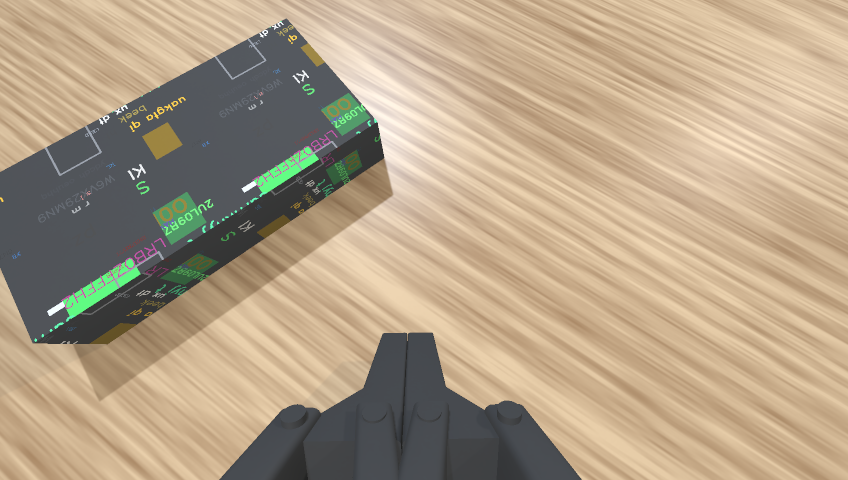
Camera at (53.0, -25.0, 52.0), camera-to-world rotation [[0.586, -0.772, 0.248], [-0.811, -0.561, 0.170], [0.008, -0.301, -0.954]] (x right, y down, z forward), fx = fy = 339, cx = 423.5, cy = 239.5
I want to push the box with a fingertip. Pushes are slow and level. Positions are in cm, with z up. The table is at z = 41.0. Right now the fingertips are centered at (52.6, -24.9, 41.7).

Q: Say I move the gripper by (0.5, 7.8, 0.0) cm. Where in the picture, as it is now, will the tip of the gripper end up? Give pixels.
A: (229, 197)

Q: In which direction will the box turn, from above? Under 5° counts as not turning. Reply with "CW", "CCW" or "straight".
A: straight

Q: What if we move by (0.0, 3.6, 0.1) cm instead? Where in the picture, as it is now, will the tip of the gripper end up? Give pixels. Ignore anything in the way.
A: (311, 282)

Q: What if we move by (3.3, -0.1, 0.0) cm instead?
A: (474, 267)
